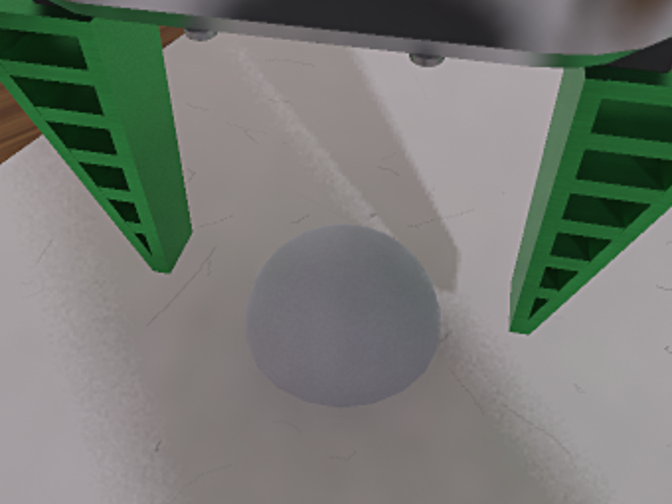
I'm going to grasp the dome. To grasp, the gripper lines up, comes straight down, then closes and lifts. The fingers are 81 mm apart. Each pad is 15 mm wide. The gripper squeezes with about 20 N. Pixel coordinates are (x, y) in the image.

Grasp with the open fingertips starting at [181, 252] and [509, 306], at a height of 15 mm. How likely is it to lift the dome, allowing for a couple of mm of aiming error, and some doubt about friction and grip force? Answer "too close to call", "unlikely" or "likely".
too close to call
